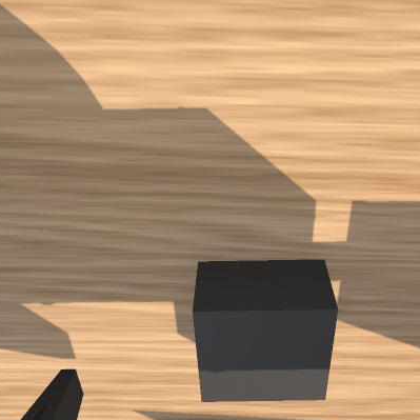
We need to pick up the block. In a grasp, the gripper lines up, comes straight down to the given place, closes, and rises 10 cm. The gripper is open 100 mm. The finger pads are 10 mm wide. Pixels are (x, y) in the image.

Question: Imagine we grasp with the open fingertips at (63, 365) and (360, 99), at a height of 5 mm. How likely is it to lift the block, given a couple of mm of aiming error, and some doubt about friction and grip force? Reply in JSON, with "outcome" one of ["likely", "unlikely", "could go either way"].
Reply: {"outcome": "unlikely"}
